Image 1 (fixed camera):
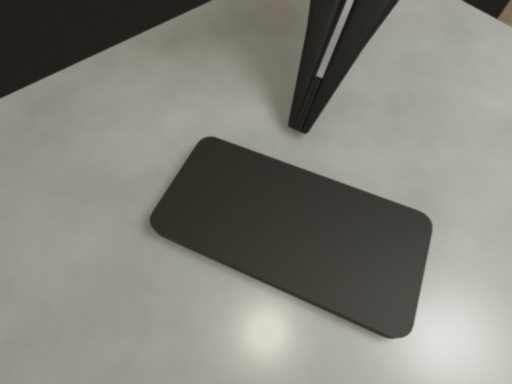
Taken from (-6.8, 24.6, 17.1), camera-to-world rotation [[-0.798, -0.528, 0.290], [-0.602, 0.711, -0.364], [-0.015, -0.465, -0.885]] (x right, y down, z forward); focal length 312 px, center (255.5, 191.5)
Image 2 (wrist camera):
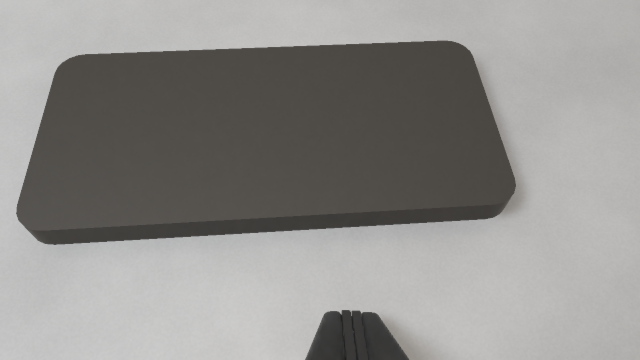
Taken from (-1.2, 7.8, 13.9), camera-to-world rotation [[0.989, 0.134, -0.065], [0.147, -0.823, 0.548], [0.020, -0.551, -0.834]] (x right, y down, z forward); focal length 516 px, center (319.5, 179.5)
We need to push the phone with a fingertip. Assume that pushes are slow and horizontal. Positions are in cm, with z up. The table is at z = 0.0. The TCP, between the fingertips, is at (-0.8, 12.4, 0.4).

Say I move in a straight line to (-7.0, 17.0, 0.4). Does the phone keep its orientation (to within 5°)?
No.

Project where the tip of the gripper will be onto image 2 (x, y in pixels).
(176, 150)
